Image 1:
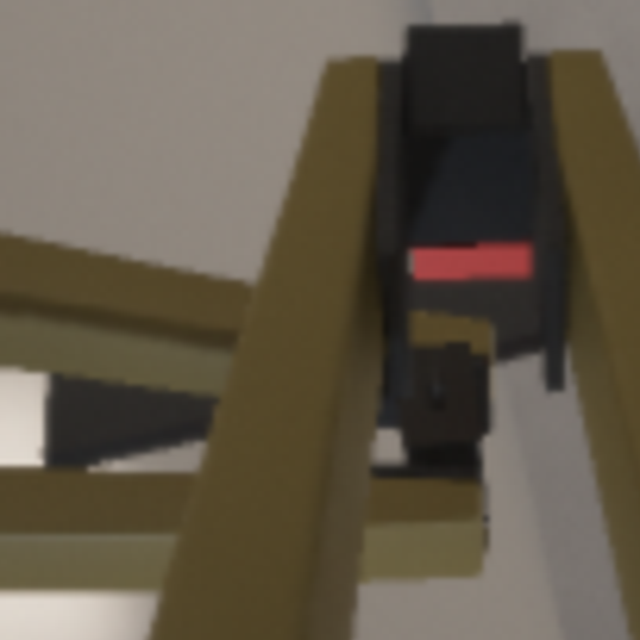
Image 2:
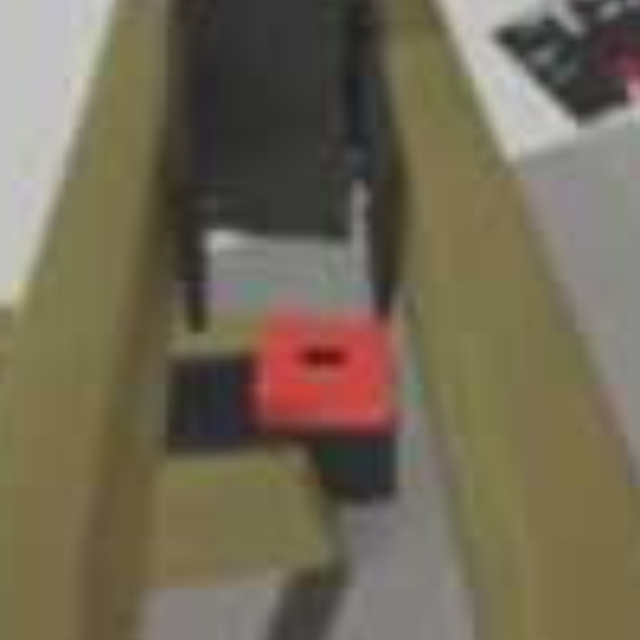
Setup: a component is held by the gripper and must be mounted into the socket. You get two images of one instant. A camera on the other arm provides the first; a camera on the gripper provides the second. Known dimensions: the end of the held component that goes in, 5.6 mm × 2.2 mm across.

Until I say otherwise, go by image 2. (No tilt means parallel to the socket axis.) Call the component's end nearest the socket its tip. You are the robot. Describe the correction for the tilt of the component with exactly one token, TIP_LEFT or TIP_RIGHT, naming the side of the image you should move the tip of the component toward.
TIP_RIGHT

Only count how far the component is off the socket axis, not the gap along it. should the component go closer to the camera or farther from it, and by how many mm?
farther from the camera, 5 mm

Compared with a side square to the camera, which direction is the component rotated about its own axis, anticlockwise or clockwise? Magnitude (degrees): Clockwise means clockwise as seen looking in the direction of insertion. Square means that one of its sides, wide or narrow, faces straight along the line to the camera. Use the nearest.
Unclear from this view: probably between 47 degrees clockwise and 5 degrees clockwise. I'd look again from closer, or from another side.

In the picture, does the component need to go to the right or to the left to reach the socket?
It needs to go to the right.

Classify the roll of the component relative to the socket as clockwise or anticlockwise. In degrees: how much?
Can't tell exactly from this view: probably between 17 degrees clockwise and 15 degrees anticlockwise. I'd look again from closer, or from another side.

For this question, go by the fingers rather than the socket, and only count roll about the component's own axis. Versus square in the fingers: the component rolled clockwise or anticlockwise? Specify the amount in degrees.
Can't tell exactly from this view: probably between 37 degrees clockwise and 4 degrees clockwise. A closer look or another angle would help.
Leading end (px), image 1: (433, 373)
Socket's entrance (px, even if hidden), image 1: (470, 224)
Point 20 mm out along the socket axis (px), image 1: (474, 326)
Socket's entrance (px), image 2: (324, 356)
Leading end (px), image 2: (286, 235)
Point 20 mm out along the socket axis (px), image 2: (312, 244)
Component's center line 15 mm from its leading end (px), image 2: (281, 130)
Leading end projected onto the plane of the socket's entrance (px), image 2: (305, 391)
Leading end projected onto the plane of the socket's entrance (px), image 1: (422, 239)
